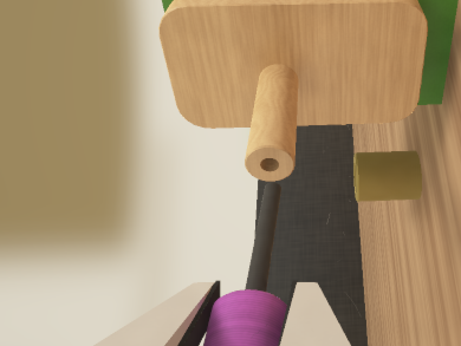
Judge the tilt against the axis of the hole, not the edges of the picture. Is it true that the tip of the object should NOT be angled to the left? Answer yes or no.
no

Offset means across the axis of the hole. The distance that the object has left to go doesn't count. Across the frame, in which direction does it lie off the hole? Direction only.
right

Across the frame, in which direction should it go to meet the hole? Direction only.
left

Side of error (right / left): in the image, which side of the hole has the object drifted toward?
Right

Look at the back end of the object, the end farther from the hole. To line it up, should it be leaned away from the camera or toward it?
Away

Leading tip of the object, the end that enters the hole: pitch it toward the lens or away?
Toward the lens
